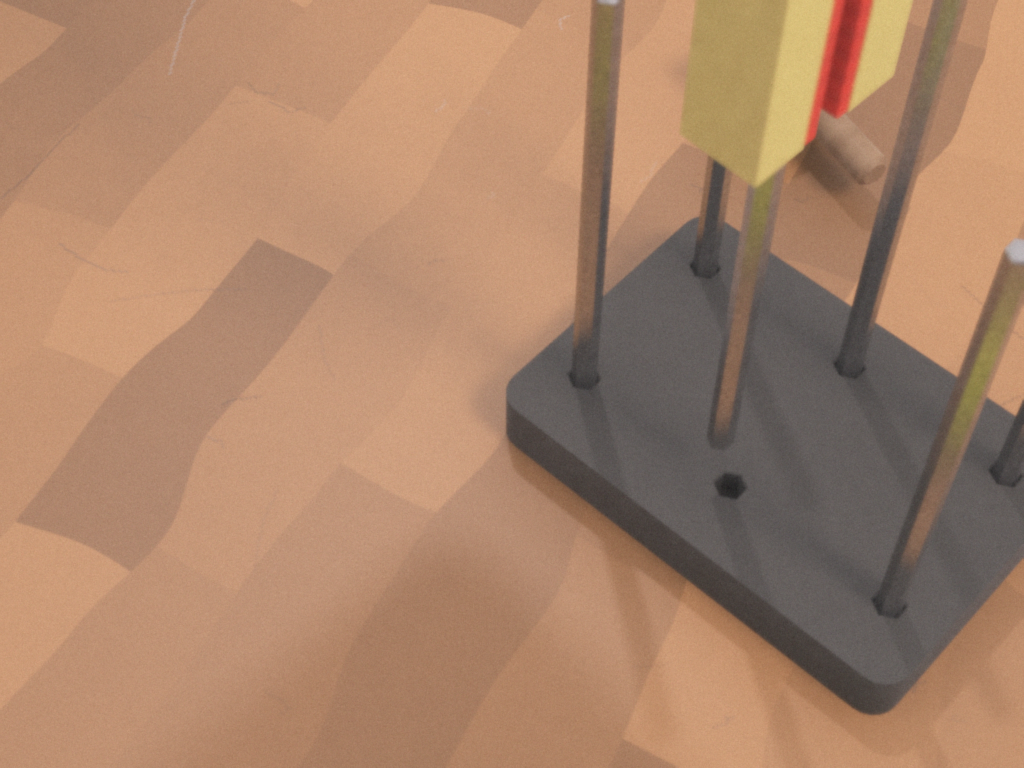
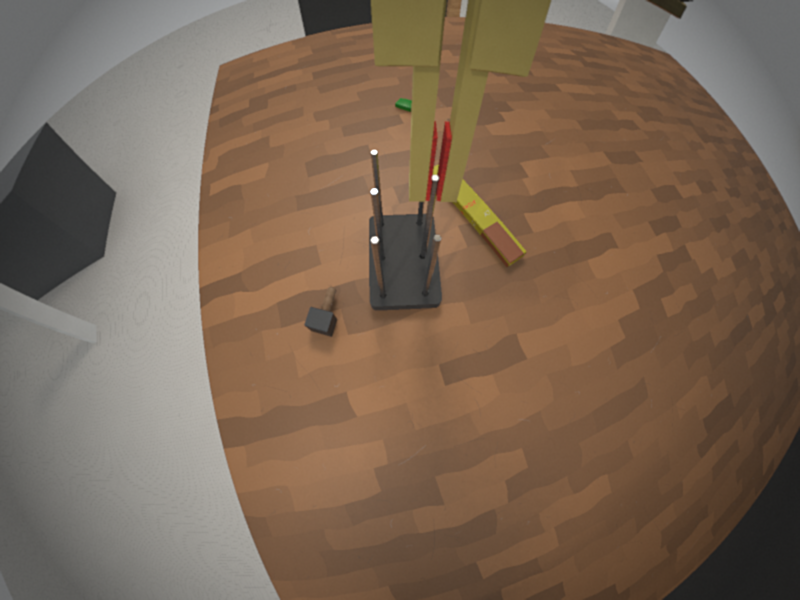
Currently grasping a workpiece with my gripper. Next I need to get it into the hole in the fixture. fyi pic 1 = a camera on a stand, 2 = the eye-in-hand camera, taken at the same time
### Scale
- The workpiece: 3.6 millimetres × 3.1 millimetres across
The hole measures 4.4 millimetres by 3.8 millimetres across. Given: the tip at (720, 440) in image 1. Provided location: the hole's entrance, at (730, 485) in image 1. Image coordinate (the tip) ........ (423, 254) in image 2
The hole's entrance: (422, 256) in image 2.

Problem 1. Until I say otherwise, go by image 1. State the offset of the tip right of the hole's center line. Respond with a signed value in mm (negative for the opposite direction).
-2.4
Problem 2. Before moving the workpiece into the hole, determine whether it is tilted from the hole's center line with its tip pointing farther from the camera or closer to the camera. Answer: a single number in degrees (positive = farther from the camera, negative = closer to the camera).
-0.1
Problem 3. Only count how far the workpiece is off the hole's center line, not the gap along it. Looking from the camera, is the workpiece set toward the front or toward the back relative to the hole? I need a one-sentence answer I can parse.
It is set toward the back.
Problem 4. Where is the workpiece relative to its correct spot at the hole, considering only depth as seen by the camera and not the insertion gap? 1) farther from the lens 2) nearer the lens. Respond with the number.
1
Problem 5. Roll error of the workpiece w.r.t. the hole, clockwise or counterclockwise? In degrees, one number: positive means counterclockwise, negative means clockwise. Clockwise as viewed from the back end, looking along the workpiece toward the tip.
-2.6
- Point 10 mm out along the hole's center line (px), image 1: (738, 444)
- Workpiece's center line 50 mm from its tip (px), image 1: (764, 186)
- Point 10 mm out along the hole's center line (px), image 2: (423, 249)
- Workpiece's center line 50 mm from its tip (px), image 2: (430, 210)
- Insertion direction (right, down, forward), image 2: [0.00, 0.31, 0.95]
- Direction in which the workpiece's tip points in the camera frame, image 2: [0.00, 0.31, 0.95]
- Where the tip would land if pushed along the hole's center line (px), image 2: (422, 260)
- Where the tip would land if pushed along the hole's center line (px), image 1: (714, 473)
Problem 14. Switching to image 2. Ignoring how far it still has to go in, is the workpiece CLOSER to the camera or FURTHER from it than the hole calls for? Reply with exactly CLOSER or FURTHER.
CLOSER
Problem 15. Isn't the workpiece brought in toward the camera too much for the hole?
Yes
